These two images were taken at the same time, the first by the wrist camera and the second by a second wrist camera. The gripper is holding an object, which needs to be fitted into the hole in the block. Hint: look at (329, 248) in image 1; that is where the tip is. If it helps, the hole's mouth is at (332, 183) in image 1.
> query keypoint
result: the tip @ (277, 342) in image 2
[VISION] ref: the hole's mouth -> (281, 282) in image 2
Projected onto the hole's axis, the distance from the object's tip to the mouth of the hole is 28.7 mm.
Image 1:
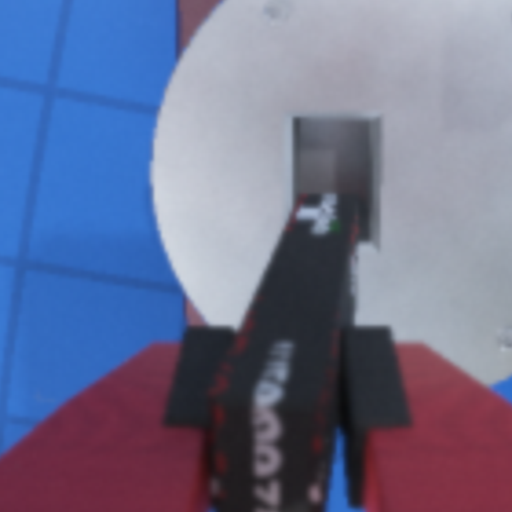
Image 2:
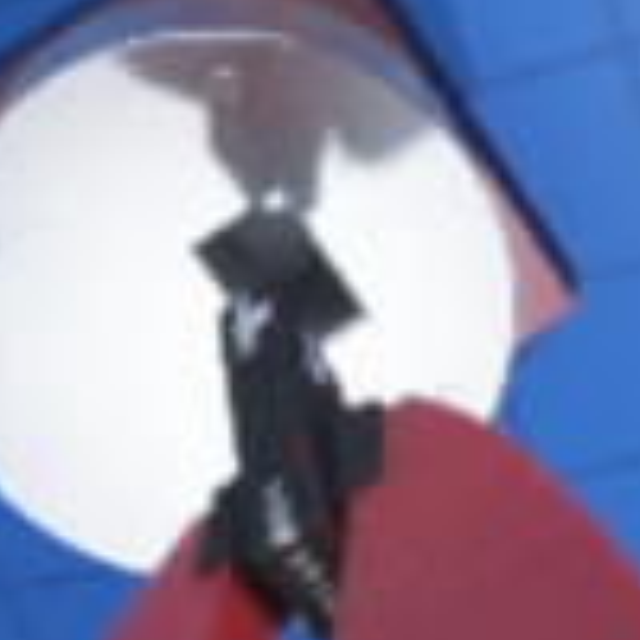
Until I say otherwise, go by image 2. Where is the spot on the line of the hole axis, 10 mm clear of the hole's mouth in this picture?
(284, 308)

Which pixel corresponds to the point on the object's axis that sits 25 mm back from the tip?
(295, 420)

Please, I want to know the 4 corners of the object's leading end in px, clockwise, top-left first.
(219, 312), (266, 281), (333, 372), (287, 402)

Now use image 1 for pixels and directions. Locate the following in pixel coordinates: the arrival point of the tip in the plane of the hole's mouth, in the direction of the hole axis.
(331, 200)

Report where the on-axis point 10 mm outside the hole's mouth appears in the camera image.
(331, 197)

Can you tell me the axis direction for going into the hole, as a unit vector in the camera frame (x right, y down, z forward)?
[0.06, -0.19, 0.98]

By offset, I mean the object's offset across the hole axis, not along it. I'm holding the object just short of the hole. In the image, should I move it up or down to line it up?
up

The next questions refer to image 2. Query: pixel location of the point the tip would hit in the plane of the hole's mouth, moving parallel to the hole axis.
(270, 266)

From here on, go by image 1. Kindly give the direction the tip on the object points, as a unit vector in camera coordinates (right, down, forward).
[0.12, -0.19, 0.97]

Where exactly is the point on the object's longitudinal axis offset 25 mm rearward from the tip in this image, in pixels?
(313, 309)
